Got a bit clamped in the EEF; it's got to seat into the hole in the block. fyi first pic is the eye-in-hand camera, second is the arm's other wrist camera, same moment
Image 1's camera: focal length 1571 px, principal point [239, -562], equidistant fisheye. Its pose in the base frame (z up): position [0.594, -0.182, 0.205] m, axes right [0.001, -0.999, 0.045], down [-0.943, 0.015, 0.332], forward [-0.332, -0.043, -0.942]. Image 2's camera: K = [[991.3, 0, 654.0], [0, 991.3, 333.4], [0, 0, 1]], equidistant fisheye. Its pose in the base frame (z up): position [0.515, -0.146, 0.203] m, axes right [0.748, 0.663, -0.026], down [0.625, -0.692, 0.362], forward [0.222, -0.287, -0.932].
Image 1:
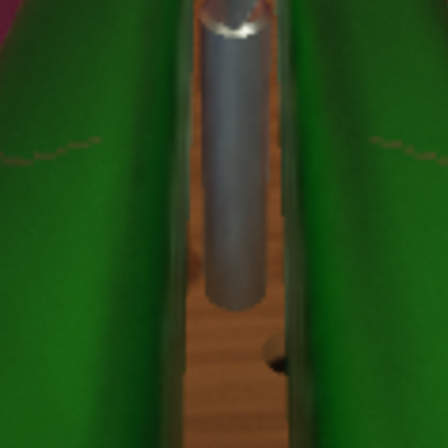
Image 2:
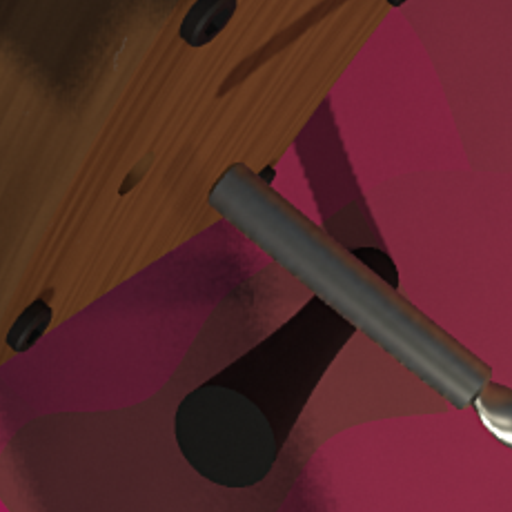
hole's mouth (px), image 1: [293, 352]
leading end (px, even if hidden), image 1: [235, 291]
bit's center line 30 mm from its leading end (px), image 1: [235, 8]
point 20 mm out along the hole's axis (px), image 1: [299, 189]
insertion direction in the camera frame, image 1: [0.00, 0.94, 0.33]
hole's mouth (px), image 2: [136, 173]
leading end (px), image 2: [221, 180]
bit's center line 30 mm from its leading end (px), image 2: [478, 391]
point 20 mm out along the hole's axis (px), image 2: [300, 312]
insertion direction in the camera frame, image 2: [-0.75, -0.63, -0.22]
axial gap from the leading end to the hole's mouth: 6.9 mm
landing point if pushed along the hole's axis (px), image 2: [166, 132]
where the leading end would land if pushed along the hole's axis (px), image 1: [235, 343]
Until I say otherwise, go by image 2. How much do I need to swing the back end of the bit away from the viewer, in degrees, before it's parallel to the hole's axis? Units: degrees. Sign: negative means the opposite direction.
0
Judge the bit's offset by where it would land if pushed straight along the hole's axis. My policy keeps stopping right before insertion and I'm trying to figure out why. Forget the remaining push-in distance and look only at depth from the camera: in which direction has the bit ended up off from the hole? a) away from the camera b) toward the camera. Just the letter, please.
b
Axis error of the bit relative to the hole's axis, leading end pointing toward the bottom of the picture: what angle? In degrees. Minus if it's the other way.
0
